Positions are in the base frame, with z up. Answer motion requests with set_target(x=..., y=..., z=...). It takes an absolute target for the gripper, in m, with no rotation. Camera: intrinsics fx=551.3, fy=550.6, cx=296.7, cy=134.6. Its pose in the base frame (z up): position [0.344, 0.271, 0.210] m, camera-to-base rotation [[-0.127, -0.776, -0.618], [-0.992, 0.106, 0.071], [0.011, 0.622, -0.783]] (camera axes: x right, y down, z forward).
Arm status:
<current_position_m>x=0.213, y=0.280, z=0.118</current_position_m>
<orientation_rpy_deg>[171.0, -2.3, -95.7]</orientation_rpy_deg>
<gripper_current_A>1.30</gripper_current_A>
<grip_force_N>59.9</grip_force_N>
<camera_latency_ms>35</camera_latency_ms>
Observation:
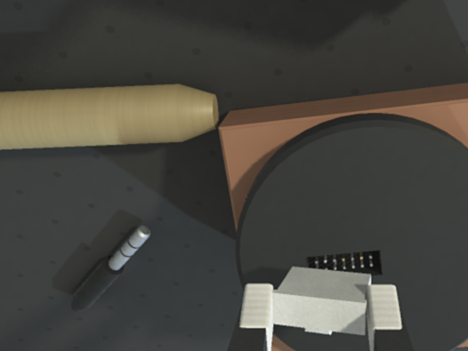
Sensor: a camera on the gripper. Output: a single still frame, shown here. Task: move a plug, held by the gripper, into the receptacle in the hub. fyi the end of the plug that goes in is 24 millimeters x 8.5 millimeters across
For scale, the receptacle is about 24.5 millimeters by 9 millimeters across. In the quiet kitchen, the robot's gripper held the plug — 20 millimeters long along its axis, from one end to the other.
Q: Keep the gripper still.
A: set_target(x=0.213, y=0.280, z=0.118)

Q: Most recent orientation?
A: [171.0, -2.3, -95.7]

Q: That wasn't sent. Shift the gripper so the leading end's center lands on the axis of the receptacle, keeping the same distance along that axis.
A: set_target(x=0.210, y=0.276, z=0.119)
